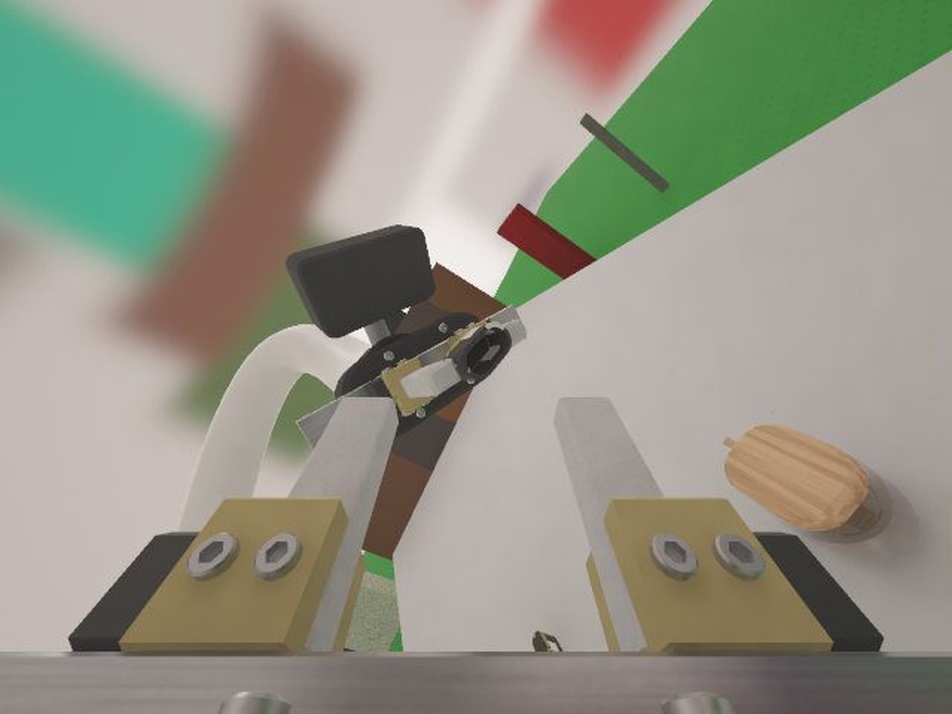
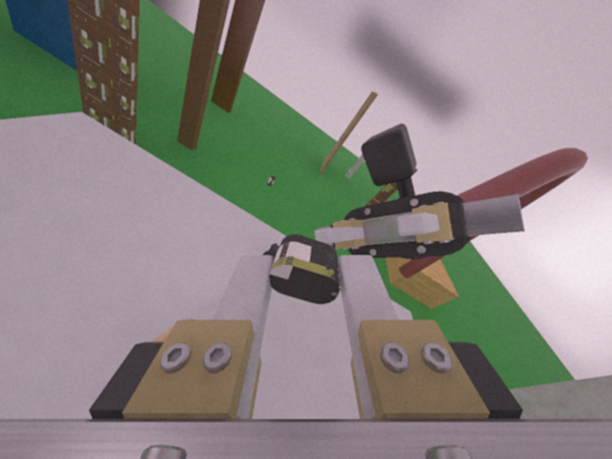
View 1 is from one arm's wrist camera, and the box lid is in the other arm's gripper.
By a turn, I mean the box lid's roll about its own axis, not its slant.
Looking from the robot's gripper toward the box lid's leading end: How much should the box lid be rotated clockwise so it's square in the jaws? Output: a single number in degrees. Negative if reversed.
-18
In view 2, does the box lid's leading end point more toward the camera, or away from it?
Away
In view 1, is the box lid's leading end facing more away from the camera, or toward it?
Toward
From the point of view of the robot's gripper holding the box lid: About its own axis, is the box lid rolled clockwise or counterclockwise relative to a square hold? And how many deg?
Clockwise, 18°
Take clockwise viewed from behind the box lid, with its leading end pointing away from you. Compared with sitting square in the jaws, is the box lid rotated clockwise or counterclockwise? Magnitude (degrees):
Clockwise, 18°
